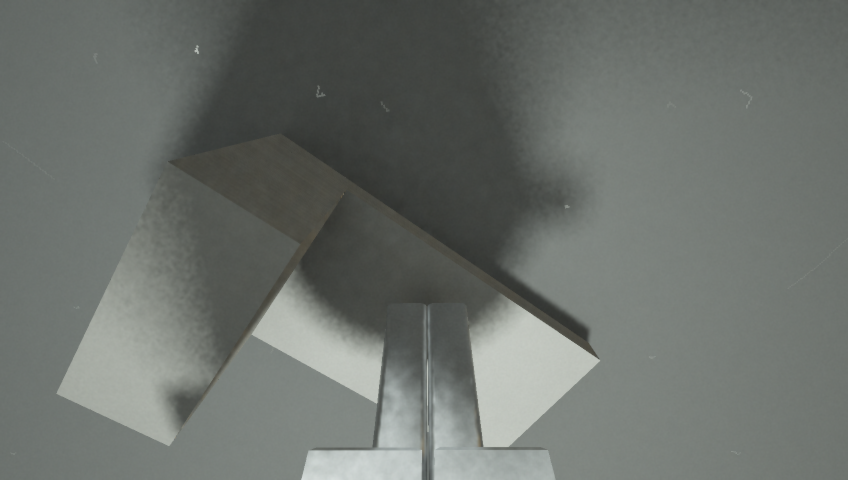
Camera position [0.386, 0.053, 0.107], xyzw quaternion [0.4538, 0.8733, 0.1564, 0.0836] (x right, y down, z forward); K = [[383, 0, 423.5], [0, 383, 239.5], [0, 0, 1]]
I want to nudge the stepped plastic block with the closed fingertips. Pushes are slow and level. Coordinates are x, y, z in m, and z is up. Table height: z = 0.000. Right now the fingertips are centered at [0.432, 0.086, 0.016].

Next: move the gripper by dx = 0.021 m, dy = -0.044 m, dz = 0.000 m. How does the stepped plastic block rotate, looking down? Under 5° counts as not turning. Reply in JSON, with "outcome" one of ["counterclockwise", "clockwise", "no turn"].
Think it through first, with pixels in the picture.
The push goes from [427, 318] to [247, 291].
In the picture, it goes mostly left.
The center of mass is at [330, 303].
The push's line passes through the center of mass.
Pushing left, through the center of mass, slides it with almost no turn.
Answer: {"outcome": "no turn"}

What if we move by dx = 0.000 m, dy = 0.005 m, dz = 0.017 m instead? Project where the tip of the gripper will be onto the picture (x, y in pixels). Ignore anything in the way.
[444, 369]
